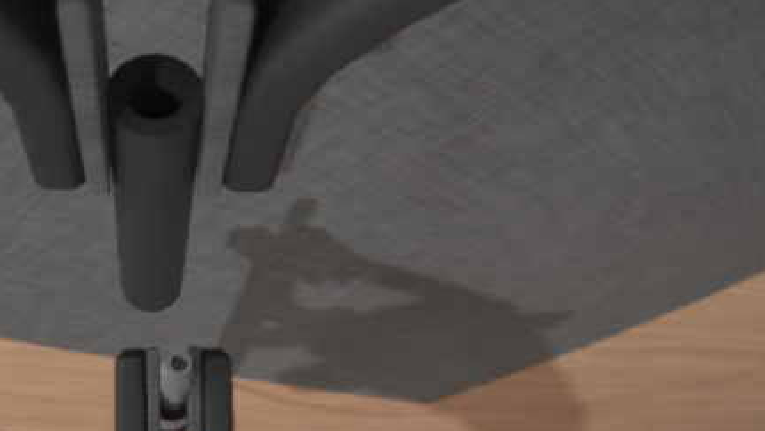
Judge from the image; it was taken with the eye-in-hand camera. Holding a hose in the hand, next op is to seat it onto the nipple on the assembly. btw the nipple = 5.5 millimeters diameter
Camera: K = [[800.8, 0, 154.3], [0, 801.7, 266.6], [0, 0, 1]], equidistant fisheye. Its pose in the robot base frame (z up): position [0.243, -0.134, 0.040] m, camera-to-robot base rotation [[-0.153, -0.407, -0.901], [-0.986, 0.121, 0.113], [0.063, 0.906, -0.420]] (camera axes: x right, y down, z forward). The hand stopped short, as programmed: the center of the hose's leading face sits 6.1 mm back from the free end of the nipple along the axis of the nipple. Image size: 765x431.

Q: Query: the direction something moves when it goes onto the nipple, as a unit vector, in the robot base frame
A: [-0.98, 0.16, -0.09]
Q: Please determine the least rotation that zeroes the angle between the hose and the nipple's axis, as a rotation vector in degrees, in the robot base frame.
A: [0, -1, 0]
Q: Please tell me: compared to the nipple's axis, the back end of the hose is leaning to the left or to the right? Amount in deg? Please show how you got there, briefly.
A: Leading end at x=151, y=283
50 mm back along its center line: x=154, y=116
If it were straight, that would be at x=158, y=124
The difference has a component of 4.0 px to the left
At about 9.89 px/mm, that's 4.0 / 9.89 = 0.4 mm
Its back end leans asin(0.4 / 50) = 0° that way
Final answer: 0 deg
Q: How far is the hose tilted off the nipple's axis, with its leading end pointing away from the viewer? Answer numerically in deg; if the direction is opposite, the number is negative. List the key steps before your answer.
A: If it were straight, the hose would be seen about 19° from end-on
It's seen about 20° from end-on
Its back end leans 20 - 19 = 1° away from the viewer, so its leading end points toward the viewer
Final answer: -1
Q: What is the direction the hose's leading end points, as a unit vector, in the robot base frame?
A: [-0.98, 0.16, -0.07]
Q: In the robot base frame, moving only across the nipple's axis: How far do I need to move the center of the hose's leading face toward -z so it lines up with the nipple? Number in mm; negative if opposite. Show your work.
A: Move to the right ≈ 5.7 mm, along [-0.18, -0.97, 0.17]
Move away from the viewer ≈ -10.9 mm, along [0.06, -0.18, -0.98]
z: 5.7 × 0.17 + -10.9 × -0.98 = 11.7 mm
Final answer: -11.7
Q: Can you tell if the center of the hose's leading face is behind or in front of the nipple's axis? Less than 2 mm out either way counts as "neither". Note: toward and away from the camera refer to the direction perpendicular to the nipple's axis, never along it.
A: behind
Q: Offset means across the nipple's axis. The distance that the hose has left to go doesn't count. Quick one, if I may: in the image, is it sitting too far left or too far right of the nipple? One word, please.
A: left
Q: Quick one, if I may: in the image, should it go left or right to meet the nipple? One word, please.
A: right
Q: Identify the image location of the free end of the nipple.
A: x=178, y=363
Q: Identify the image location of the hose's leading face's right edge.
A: x=181, y=286
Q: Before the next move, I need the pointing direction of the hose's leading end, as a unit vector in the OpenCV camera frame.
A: [-0.01, 0.36, 0.93]
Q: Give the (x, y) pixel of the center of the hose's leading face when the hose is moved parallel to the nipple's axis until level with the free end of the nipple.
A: x=151, y=295
